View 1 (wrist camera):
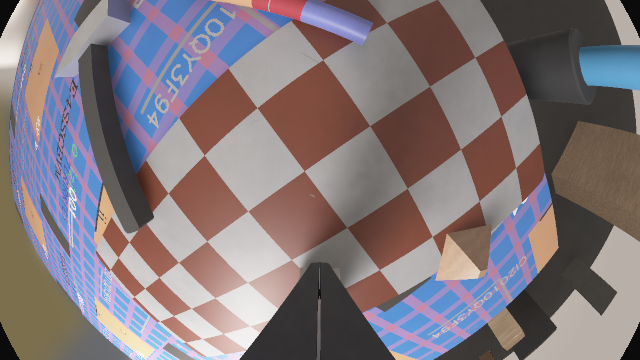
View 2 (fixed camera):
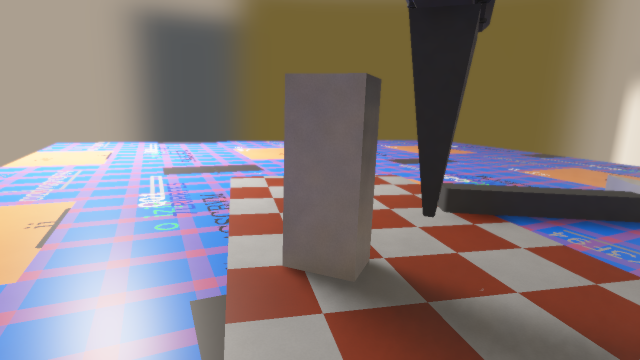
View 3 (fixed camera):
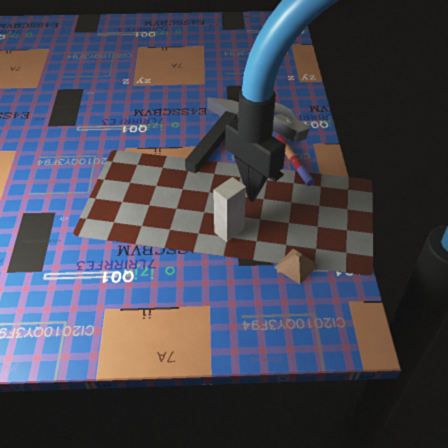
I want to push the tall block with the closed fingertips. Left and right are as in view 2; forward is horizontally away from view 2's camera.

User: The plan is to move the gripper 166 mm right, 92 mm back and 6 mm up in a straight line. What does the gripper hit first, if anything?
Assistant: Nothing
